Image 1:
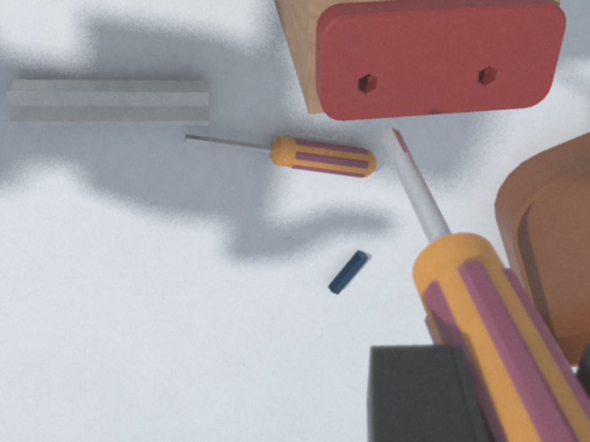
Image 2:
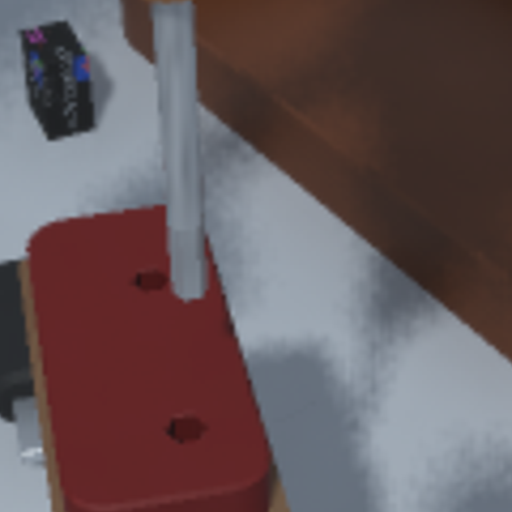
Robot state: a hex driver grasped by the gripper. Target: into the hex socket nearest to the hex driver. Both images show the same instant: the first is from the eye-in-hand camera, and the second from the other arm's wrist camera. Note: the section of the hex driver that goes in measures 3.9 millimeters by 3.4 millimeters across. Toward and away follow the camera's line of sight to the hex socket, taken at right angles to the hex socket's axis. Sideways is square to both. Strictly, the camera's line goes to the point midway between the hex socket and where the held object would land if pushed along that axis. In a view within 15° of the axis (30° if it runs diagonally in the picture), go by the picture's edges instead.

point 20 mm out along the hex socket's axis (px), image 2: [177, 300]
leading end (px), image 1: [390, 135]

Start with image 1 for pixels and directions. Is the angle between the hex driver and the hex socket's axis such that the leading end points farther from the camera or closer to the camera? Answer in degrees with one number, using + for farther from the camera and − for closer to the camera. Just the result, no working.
0
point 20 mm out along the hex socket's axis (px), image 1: [389, 126]

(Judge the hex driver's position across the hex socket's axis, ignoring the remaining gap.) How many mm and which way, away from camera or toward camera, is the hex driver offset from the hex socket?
1.4 mm away from the camera.

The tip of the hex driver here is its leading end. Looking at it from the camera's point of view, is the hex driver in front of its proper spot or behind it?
behind
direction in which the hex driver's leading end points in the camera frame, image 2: [0.00, 0.75, 0.66]
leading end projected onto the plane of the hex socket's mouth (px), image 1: [368, 90]
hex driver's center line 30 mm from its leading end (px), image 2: [175, 55]
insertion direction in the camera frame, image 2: [0.00, 0.76, 0.66]

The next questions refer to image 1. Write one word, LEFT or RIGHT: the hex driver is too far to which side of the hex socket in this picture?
LEFT

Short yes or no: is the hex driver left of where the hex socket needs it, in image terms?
Yes
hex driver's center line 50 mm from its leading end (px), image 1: [474, 309]

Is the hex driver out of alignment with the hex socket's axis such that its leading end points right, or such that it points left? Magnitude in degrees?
0°
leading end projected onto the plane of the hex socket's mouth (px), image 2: [198, 424]
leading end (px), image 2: [190, 290]
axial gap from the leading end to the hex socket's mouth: 21.1 mm
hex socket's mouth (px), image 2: [186, 427]
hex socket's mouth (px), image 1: [368, 84]
